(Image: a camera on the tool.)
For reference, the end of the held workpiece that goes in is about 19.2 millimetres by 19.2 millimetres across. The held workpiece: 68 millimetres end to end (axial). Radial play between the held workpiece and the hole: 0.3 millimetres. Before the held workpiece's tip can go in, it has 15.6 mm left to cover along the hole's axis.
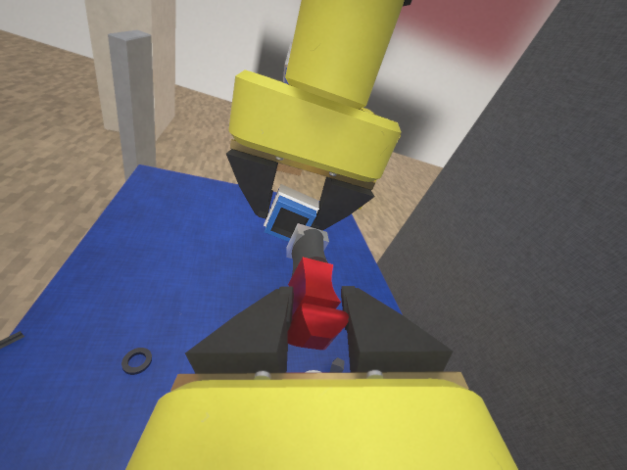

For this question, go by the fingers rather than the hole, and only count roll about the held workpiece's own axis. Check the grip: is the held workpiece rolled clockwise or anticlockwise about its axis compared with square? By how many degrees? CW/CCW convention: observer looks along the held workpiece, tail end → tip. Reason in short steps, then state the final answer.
Across its tip, its midline runs from [292, 234] to [319, 242]
Square in the fingers, that would run from [291, 239] to [321, 237]
So it's rolled about 24° clockwise
Final answer: 24° clockwise
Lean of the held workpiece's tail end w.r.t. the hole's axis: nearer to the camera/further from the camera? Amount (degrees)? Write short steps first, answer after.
Tip at [306, 238]
50 mm back along its center line: [313, 306]
If it were straight, that would be at [303, 300]
The difference has a component of 5.6 px further from the camera
At about 1.49 px/mm, that's 5.6 / 1.49 = 3.8 mm
Its tail end leans asin(3.8 / 50) = 4° that way, so its tip points nearer to the camera
Final answer: 4° further
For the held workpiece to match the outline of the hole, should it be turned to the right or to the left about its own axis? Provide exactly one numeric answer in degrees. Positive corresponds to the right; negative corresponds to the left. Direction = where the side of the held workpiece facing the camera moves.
3
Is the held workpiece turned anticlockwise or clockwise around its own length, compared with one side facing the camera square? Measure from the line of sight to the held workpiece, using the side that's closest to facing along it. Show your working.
Across its tip, its midline runs from [292, 234] to [319, 242]
Square to the camera, that would run from [291, 240] to [321, 237]
So it's rolled about 27° clockwise
Final answer: clockwise
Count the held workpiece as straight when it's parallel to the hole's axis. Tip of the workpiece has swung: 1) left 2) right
1
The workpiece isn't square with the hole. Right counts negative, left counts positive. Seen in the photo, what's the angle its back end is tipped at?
-6°
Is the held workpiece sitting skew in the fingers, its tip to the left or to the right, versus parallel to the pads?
left
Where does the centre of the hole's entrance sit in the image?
[289, 224]
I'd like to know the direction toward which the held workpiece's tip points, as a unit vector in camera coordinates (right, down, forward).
[-0.09, -0.62, 0.78]
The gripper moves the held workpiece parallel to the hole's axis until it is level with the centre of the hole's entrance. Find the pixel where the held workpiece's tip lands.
[307, 225]
